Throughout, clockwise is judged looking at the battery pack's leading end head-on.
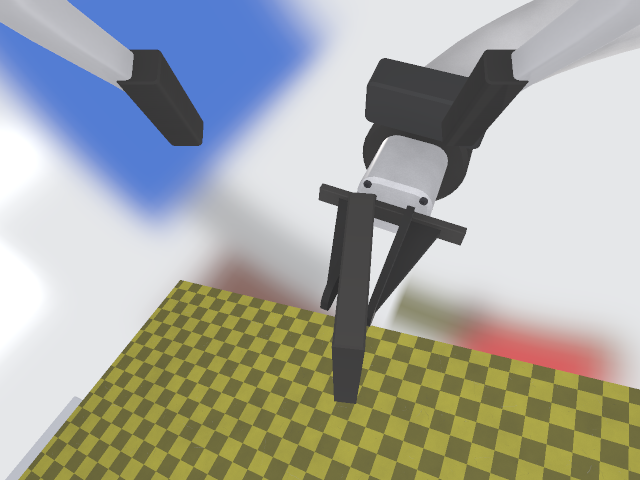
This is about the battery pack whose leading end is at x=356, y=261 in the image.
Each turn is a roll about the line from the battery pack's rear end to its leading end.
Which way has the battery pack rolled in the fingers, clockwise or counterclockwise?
Counterclockwise
